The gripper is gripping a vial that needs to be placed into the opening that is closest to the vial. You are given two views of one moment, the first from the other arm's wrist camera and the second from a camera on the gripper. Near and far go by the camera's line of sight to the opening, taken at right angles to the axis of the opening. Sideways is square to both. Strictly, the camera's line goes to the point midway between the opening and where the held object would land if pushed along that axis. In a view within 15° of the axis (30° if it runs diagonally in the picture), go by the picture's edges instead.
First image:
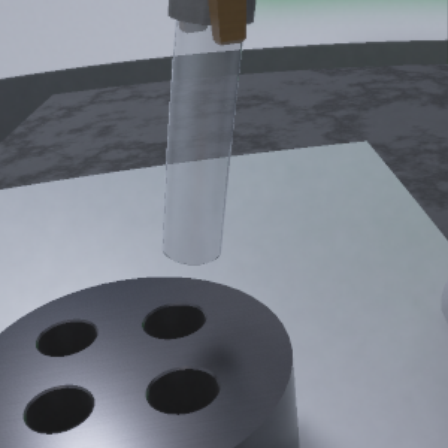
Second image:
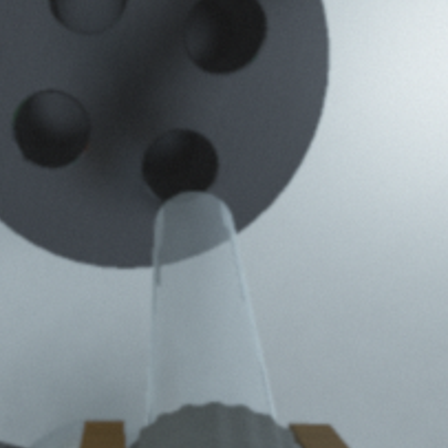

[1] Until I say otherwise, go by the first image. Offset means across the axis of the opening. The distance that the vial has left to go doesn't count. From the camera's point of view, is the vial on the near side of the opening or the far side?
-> The far side.

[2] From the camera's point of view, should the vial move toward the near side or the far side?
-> Toward the near side.

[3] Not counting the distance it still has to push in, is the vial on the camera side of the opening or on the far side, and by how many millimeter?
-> On the far side, 4.1 mm.

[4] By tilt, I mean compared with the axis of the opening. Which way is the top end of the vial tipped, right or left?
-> It's tipped right.

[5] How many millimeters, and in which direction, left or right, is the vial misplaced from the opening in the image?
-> 11.6 mm, right

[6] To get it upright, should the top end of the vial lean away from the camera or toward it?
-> away

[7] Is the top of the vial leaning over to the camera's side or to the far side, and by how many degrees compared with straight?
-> To the camera's side, 4 degrees.
